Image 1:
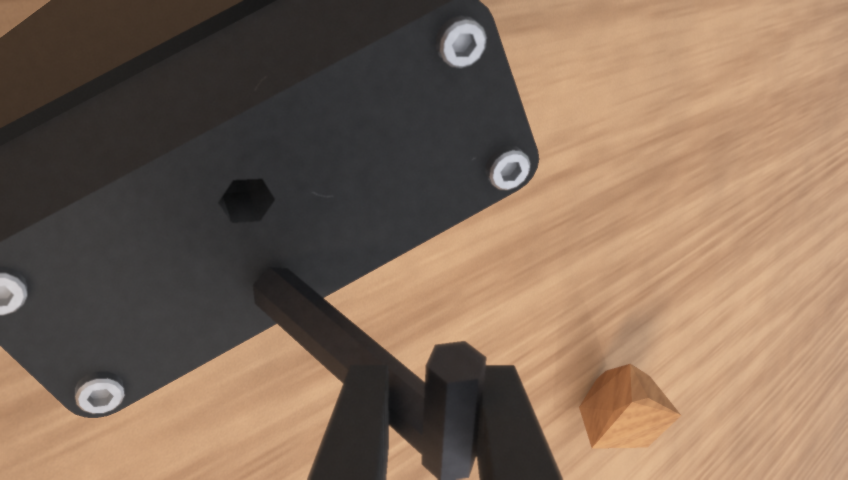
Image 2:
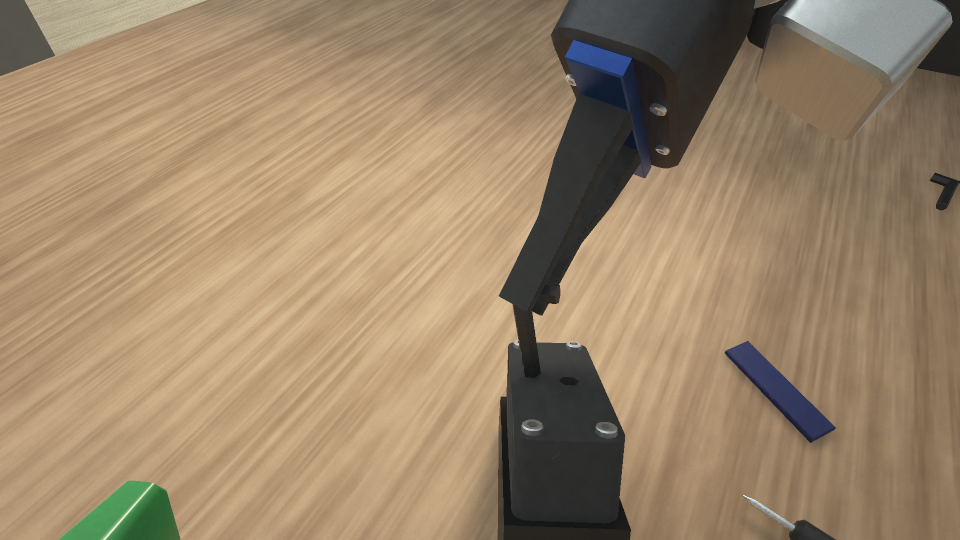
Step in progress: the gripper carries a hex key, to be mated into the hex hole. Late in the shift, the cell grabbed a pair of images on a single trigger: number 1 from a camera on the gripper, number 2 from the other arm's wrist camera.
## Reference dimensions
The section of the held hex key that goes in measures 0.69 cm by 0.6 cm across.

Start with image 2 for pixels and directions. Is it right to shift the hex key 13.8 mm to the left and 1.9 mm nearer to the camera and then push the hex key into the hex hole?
No. That move goes the wrong way. Swing the hex key's back end 8 deg to the right and 21 deg further from the camera, pivoting on its tip. Roll it 22 deg anticlockwise, as seen from its back end. Move the hex key 13.8 mm to the right and 1.9 mm nearer to the camera. Then guide it straight in.
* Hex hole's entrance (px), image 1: (246, 201)
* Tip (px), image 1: (269, 284)
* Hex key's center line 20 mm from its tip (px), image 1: (356, 359)
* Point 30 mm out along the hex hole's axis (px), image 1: (299, 339)
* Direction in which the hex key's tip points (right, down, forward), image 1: [-0.67, -0.46, 0.58]
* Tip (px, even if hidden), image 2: (532, 372)
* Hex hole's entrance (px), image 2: (569, 381)
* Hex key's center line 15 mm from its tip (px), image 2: (527, 342)
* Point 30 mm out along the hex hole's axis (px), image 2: (574, 303)
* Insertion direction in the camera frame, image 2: [-0.02, 0.97, 0.23]
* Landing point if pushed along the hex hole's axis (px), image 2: (532, 375)
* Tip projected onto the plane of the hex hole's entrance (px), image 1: (267, 279)
